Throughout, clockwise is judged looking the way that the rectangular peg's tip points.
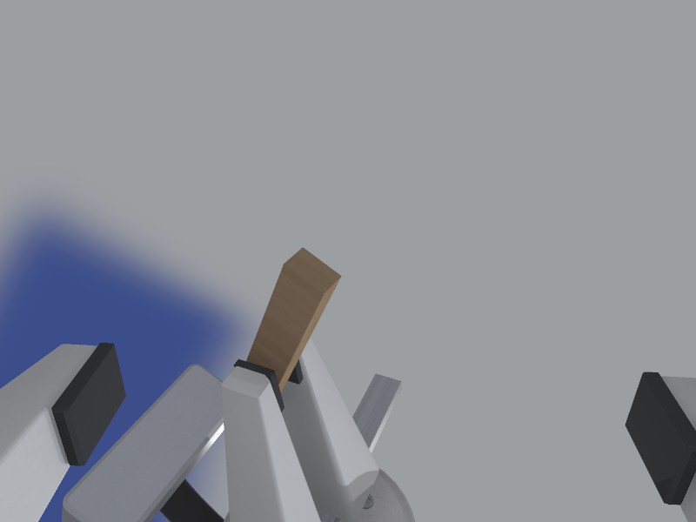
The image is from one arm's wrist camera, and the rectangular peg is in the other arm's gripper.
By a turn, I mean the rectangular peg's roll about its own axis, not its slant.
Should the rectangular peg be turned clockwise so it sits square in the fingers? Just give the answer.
Yes

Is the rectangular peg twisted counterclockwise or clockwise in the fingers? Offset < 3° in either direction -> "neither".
Counterclockwise
